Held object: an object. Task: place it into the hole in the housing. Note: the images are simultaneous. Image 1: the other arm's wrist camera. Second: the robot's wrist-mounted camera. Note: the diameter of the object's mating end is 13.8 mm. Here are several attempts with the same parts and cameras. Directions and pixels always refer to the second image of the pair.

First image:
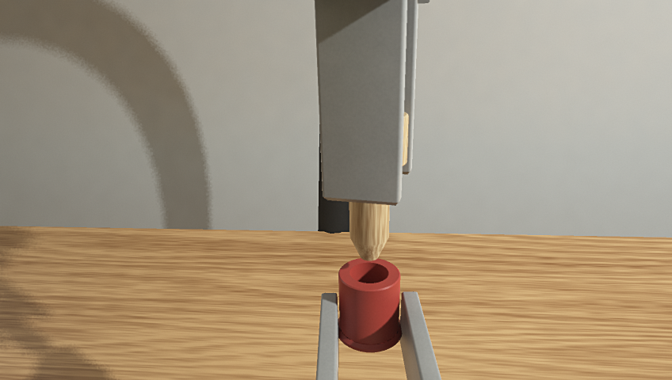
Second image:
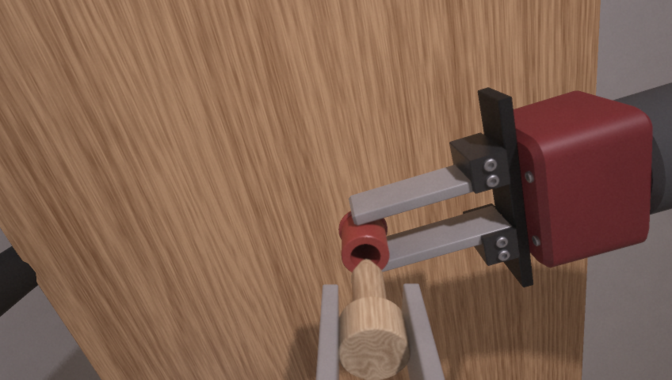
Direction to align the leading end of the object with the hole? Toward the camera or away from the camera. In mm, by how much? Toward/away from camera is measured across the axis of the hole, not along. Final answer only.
0.0 mm
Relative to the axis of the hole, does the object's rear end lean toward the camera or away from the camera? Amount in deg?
0°
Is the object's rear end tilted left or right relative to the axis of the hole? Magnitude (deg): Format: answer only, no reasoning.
0°
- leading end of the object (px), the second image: x=366, y=265
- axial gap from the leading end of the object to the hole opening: 6.7 mm

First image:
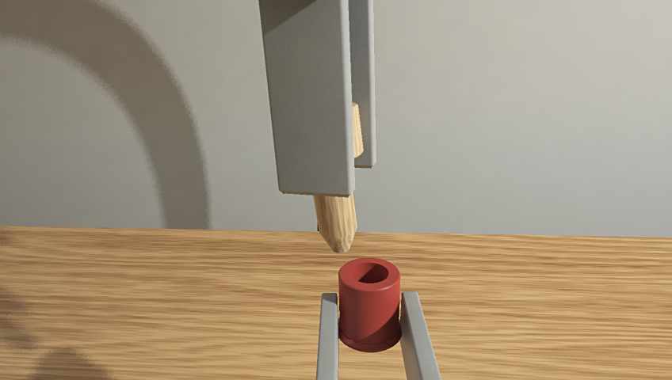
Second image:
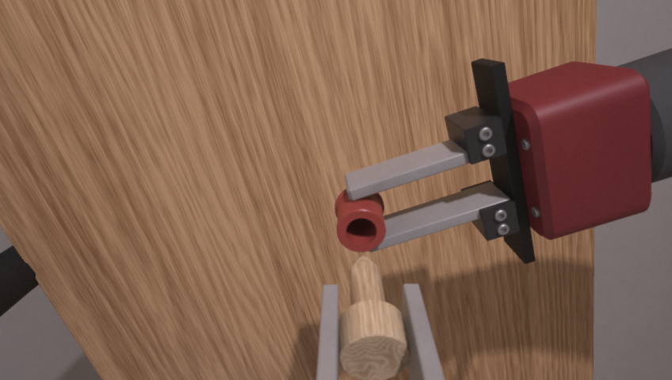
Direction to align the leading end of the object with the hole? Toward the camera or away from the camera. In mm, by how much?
toward, 10.4 mm
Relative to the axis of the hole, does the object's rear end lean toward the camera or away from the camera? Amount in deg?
away, 6°
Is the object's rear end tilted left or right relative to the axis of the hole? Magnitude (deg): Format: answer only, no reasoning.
right, 2°
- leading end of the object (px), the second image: x=363, y=261
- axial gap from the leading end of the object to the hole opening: 8.6 mm

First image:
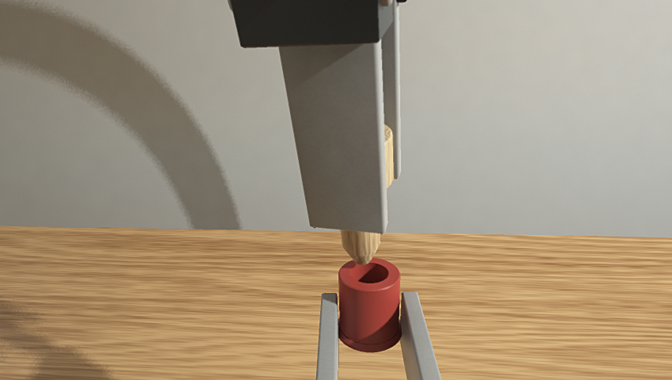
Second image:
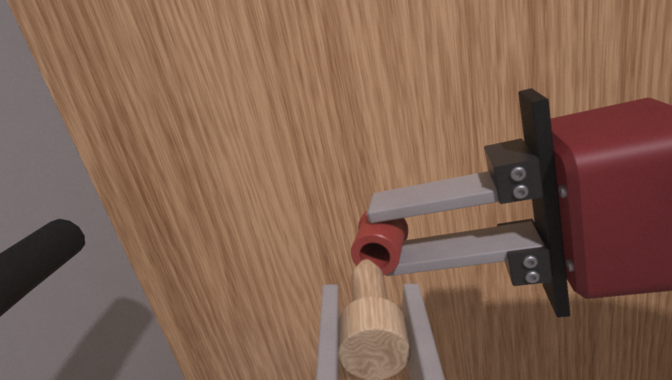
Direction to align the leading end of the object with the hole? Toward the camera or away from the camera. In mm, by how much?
toward, 3.9 mm
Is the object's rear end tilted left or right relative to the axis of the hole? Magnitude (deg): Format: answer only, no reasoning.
right, 14°
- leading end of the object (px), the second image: x=366, y=265
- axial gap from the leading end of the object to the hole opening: 3.5 mm

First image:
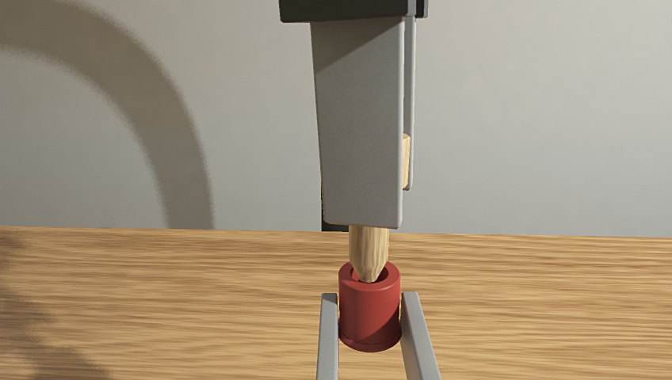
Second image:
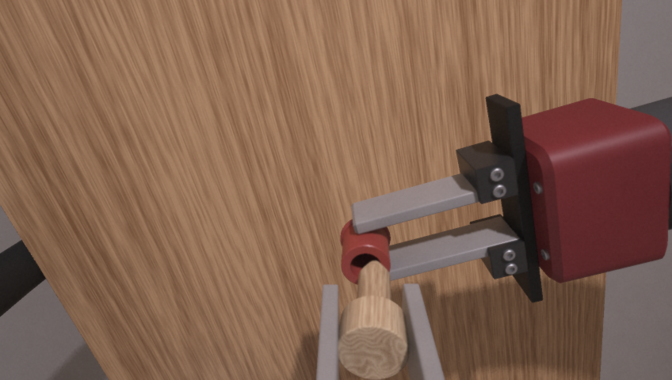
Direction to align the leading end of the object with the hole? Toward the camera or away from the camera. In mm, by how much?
away, 0.1 mm
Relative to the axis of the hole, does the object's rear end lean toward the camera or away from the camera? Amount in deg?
toward, 1°
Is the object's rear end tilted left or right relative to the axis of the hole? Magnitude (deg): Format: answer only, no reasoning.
left, 3°
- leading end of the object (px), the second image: x=374, y=266
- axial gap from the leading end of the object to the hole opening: 0.3 mm

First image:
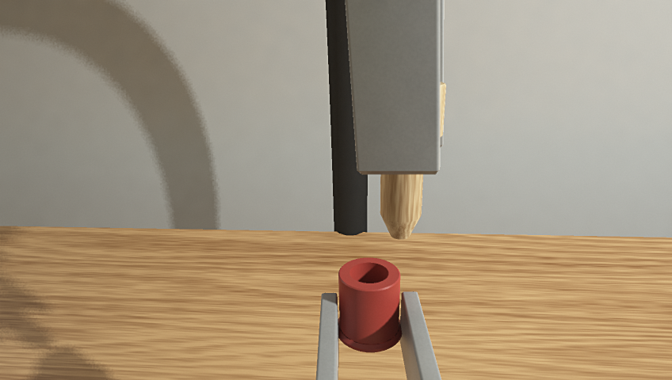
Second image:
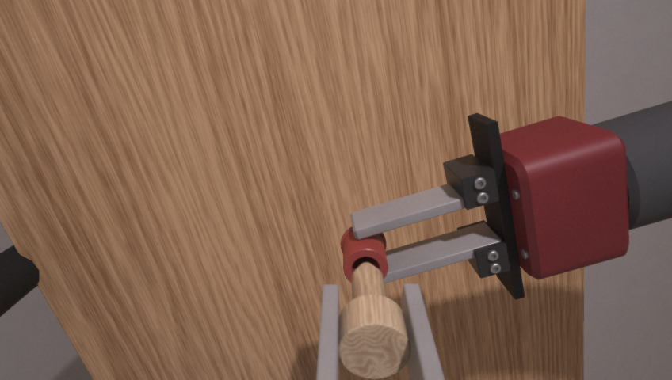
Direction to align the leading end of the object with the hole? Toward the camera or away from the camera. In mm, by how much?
away, 10.7 mm
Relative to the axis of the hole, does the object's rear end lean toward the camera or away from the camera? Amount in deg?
0°
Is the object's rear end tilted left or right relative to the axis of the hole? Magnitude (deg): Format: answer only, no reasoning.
0°
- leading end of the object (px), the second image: x=366, y=268
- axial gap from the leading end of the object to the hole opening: 16.0 mm
